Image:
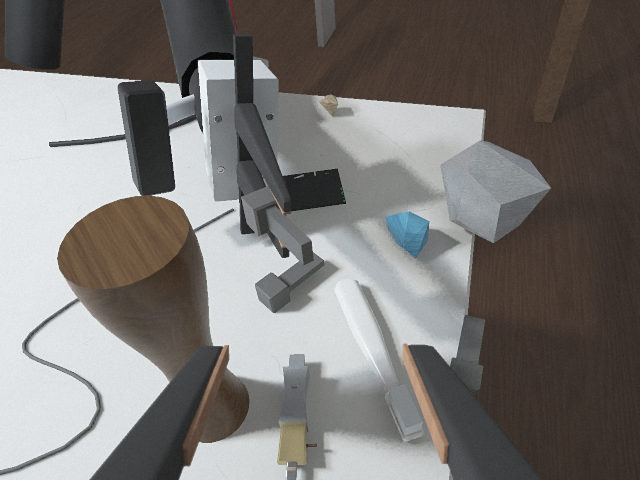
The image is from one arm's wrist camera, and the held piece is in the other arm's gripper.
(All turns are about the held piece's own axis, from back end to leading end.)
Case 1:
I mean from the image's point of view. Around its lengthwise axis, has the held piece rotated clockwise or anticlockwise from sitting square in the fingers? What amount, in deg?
anticlockwise, 10 degrees
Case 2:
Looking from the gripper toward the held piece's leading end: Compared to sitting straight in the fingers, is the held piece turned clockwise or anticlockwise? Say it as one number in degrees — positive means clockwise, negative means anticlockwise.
10
